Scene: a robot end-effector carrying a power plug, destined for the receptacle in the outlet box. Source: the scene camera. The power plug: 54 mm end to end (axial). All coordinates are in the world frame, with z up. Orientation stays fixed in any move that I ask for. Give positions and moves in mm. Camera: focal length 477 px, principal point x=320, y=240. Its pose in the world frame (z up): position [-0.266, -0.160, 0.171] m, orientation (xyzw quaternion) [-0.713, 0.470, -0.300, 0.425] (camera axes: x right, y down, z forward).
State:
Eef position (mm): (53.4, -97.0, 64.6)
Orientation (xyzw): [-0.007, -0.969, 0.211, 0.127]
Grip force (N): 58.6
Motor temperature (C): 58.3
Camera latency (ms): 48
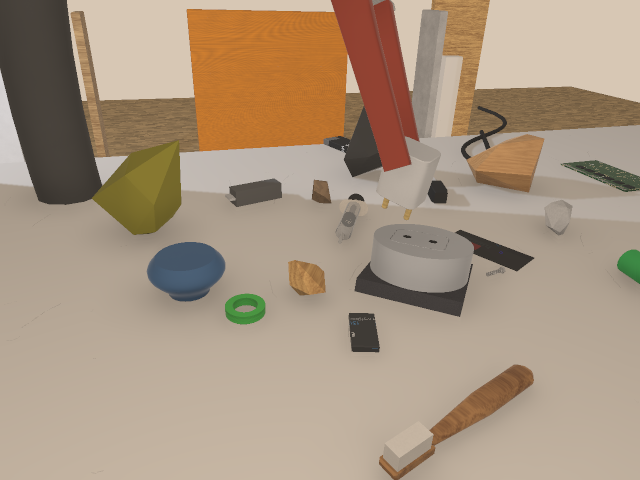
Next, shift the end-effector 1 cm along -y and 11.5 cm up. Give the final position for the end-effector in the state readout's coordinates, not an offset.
(53.4, -107.0, 179.6)
